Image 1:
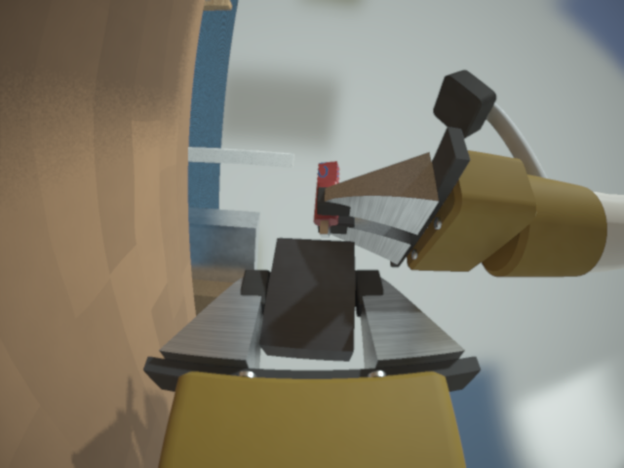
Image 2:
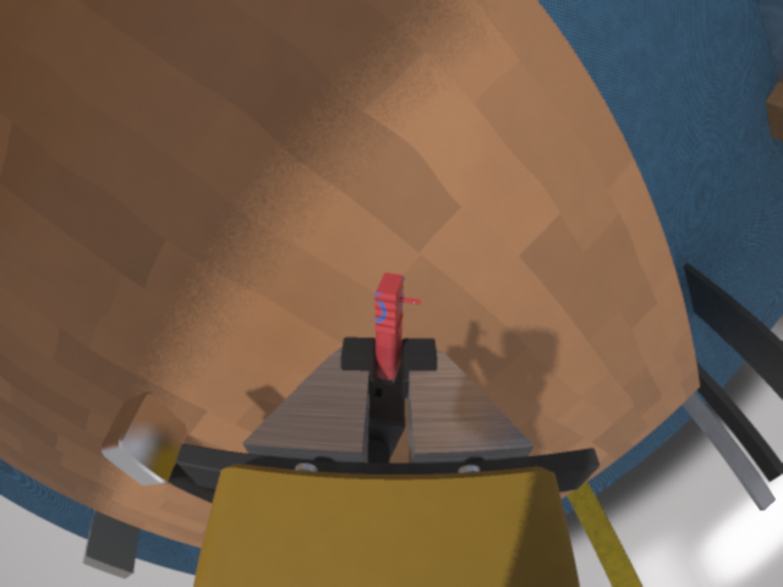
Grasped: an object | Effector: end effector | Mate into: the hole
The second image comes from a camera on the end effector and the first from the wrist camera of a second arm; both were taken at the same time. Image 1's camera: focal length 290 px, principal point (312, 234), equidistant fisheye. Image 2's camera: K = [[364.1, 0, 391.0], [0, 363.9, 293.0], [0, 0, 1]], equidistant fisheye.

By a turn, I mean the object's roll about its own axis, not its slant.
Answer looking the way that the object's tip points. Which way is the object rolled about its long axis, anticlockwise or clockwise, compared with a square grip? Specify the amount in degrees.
13.5° clockwise
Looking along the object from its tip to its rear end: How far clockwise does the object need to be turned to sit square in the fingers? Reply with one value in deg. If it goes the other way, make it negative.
13.5
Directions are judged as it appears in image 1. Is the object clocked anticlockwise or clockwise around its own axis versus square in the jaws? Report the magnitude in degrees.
13.5° anticlockwise
